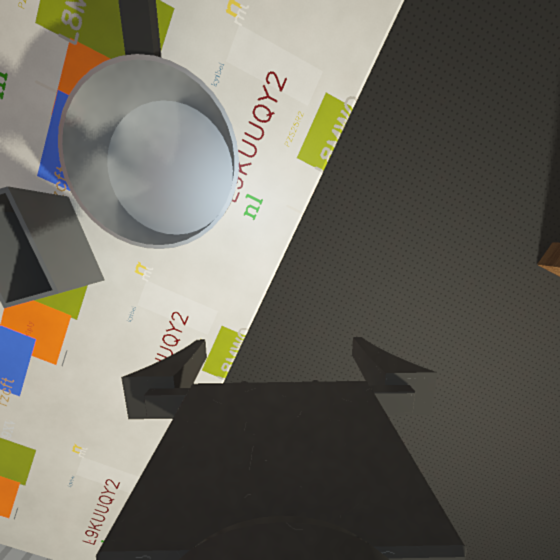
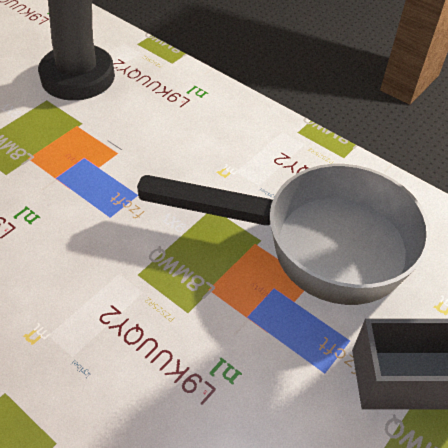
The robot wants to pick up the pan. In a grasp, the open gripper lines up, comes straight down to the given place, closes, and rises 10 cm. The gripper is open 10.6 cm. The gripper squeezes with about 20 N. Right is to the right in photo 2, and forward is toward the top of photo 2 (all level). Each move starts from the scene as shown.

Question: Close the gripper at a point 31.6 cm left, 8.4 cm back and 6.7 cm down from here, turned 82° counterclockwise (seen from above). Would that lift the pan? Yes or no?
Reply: No

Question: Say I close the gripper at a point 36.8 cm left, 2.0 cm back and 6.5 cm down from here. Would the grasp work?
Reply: No

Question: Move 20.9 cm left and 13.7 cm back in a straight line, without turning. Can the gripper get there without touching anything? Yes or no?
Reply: Yes

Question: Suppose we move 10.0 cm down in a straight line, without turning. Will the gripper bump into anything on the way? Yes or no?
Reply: Yes

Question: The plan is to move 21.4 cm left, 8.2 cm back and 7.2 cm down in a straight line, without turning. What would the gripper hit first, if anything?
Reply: The pan

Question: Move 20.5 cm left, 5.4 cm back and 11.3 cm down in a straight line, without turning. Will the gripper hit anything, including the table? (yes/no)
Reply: yes
